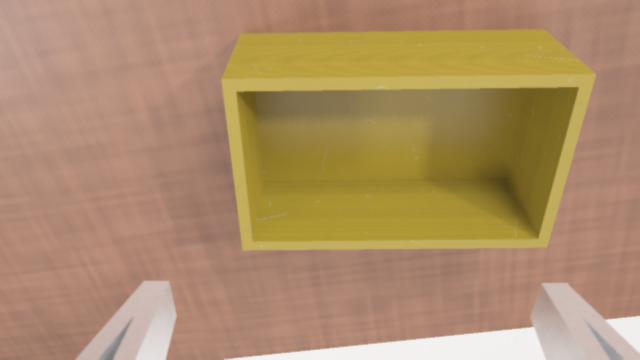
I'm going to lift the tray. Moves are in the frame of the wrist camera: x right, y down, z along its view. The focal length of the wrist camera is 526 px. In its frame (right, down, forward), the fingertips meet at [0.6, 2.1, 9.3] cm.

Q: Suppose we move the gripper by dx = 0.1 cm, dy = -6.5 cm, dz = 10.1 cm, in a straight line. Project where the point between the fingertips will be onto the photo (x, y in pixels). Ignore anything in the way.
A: [338, 60]

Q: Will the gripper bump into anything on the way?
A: Yes

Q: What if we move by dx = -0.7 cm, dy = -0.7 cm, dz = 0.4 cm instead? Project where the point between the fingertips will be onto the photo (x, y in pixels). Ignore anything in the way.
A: [313, 257]

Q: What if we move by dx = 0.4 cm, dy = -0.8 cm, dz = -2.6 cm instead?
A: [401, 286]
